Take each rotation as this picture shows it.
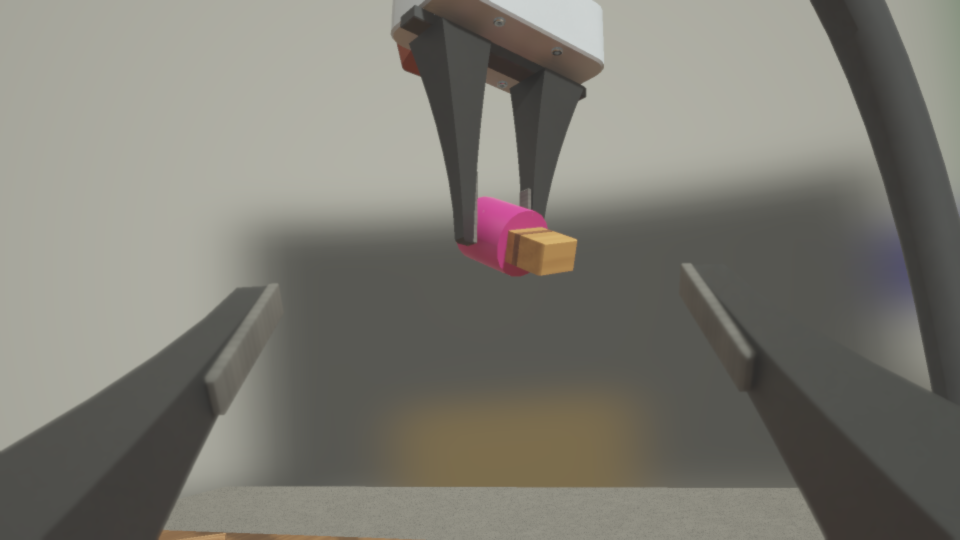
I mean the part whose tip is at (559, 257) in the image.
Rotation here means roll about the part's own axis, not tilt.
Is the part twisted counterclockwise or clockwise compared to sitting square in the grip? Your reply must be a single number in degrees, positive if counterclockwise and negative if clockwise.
16

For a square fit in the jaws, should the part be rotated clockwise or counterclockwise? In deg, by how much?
Clockwise, 16°

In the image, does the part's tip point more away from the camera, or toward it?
Toward
